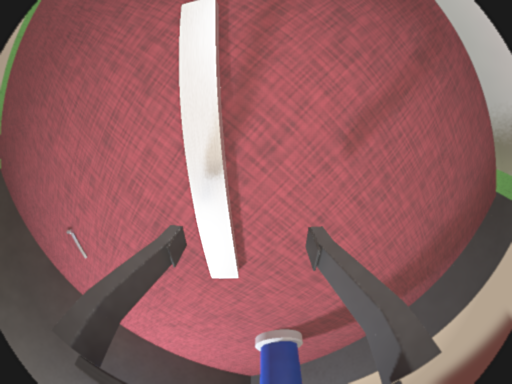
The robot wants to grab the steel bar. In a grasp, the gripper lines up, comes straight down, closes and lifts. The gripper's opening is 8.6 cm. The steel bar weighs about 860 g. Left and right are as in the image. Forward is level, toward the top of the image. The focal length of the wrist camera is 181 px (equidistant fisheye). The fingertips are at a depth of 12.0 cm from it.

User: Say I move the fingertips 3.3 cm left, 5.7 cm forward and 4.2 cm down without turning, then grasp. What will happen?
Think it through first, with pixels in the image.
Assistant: Open fingertips: [160, 149] and [259, 144]
Their height above the table: 0.6 cm
Way in: clear.
The fingers overlap it by 0.7 cm from their tips.
Width at the pads: 3.0 cm
Once gripped, the pads press on it head-on.
Weight: about 860 g
Center of mass: [204, 147], 0.1 cm horizontally from the middle of where it's gripped
The pads can hold that.
Answer: It's held firmly, and lifts cleanly.

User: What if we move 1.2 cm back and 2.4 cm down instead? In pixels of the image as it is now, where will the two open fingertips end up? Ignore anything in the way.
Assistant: [197, 231] and [298, 231]

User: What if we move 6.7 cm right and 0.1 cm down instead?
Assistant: [278, 237] and [381, 230]
